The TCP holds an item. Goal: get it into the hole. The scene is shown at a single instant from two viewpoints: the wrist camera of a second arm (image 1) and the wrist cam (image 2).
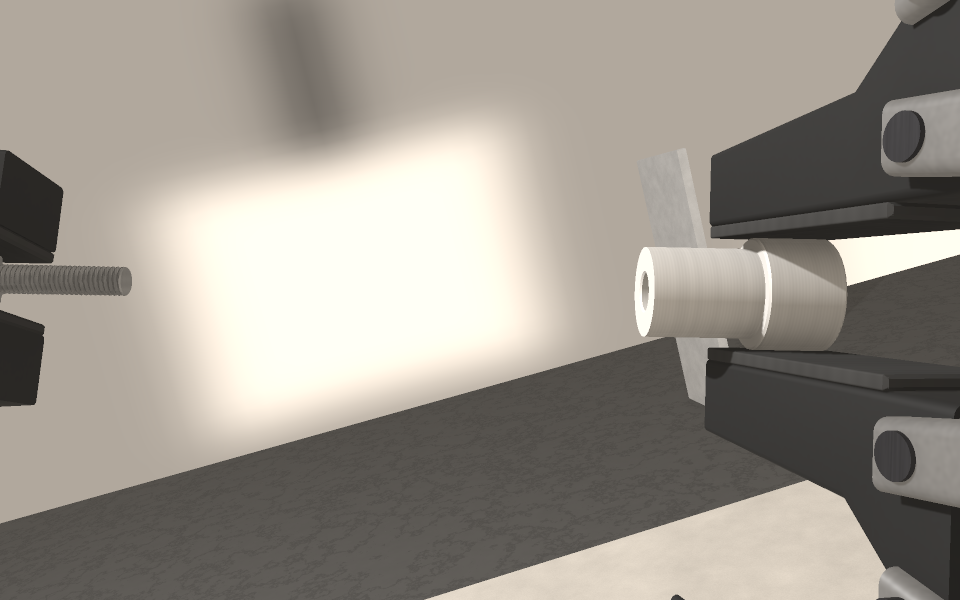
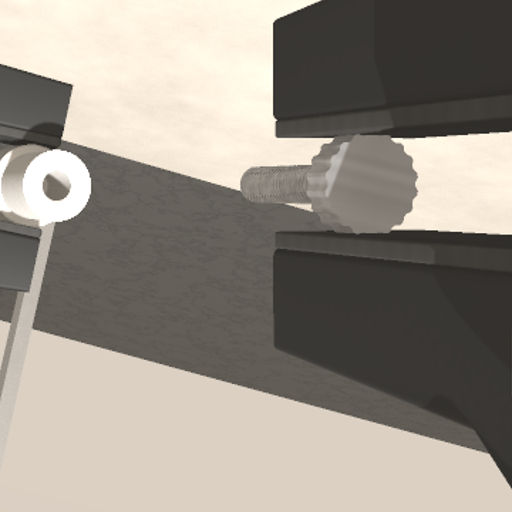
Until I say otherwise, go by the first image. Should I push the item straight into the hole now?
Yes. It's lined up and straight, so guide it straight in.
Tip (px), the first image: (126, 281)
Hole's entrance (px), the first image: (644, 291)
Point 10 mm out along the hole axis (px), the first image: (569, 290)
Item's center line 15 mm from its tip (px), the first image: (13, 279)
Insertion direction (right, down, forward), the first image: [1.00, 0.02, 0.01]
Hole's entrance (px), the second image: (57, 185)
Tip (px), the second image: (255, 184)
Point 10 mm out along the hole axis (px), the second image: (76, 185)
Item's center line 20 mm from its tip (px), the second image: (359, 184)
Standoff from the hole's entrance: 69.4 mm
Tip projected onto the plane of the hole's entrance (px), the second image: (57, 185)
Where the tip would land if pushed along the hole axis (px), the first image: (644, 291)
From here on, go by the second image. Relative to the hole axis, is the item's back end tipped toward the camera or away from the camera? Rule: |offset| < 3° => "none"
none
